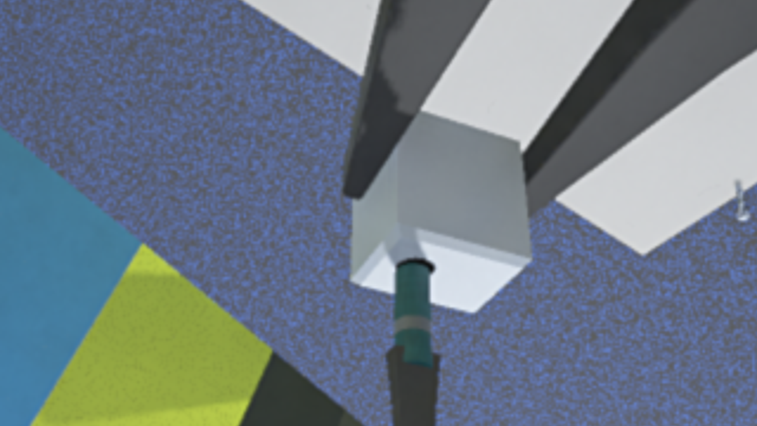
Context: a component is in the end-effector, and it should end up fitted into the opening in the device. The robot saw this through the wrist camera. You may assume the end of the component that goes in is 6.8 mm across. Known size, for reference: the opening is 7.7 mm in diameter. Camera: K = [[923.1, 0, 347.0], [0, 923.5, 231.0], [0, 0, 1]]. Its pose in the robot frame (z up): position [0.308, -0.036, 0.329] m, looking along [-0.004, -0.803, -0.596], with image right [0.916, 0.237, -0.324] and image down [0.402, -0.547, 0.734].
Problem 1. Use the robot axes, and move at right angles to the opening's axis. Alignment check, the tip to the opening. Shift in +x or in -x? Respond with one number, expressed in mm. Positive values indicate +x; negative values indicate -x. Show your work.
Move right ≈ 0.7 mm, along [0.91, 0.30, -0.29]
Move away from the camera ≈ 1.0 mm, along [0.29, -0.95, -0.09]
x: 0.7 × 0.91 + 1.0 × 0.29 = 0.9 mm
Answer: 0.9
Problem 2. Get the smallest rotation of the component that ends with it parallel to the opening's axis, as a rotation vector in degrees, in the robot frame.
[0, 0, 0]
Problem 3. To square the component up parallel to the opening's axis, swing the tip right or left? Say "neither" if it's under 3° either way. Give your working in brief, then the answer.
Tip at (412, 273)
20 mm back along its center line: (413, 370)
If it were straight, that would be at (413, 370)
The difference has a component of 0.0 px left
At about 5.76 px/mm, that's 0.0 / 5.76 = 0.0 mm
Its back end leans asin(0.0 / 20) = 0° that way
Answer: neither
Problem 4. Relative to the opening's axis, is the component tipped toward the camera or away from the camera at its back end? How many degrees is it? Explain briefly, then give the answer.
Tip at (412, 273)
20 mm back along its center line: (413, 370)
If it were straight, that would be at (413, 370)
The difference has a component of 0.0 px away from the camera
At about 2.56 px/mm, that's 0.0 / 2.56 = 0.0 mm
Its back end leans asin(0.0 / 20) = 0° that way
Answer: 0°
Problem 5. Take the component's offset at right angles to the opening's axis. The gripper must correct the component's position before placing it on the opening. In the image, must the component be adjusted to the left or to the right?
To the right
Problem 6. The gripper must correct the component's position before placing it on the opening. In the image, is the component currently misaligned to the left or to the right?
To the left
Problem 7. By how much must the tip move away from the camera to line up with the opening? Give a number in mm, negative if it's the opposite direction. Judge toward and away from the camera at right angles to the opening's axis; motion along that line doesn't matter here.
1.0
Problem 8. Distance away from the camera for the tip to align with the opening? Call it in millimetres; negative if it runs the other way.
1.0
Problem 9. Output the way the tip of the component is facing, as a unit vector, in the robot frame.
[-0.31, 0.00, -0.95]
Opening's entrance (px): (415, 268)
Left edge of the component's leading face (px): (393, 273)
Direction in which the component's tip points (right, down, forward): [0.03, -0.82, 0.57]
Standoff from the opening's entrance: 1.7 mm
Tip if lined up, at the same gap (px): (415, 276)
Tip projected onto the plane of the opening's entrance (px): (411, 265)
